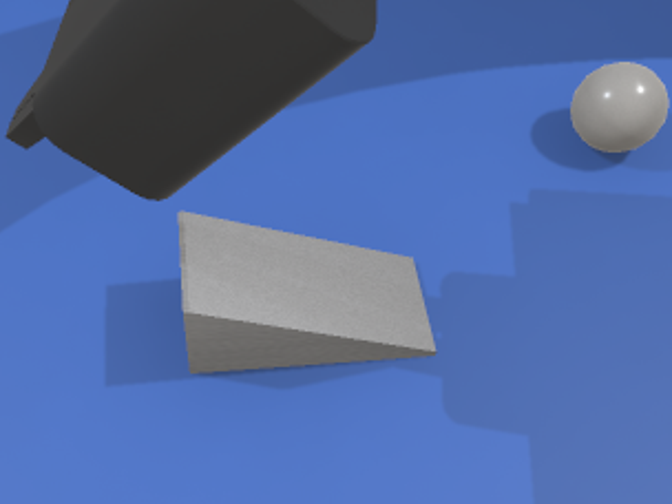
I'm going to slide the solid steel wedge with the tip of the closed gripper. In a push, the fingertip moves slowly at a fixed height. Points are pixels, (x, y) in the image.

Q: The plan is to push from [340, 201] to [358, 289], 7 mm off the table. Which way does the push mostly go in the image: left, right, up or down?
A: down

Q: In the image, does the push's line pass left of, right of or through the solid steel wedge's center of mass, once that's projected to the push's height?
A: Right of it

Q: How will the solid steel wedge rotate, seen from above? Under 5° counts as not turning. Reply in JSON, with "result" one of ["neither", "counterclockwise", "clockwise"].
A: {"result": "clockwise"}
